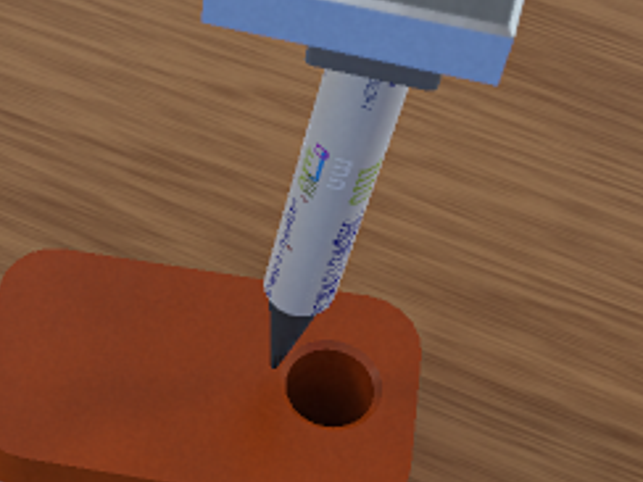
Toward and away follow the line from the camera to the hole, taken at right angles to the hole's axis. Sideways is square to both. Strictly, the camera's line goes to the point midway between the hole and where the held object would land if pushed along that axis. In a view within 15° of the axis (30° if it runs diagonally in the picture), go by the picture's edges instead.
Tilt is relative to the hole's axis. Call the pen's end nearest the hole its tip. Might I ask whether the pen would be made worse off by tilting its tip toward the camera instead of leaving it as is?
Yes

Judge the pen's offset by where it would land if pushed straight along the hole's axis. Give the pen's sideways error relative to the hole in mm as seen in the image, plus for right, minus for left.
-9.3 mm
